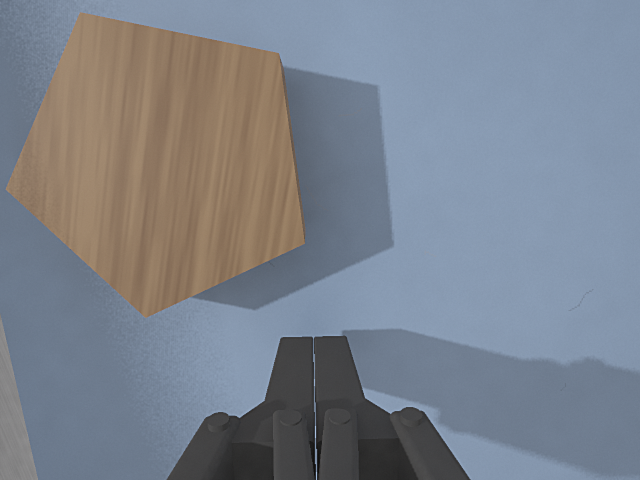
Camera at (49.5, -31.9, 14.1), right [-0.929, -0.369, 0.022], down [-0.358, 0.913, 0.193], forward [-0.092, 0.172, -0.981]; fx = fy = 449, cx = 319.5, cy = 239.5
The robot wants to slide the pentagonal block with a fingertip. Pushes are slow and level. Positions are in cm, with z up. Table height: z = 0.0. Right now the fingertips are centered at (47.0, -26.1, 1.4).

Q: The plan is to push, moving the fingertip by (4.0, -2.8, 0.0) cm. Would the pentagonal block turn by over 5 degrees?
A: No.
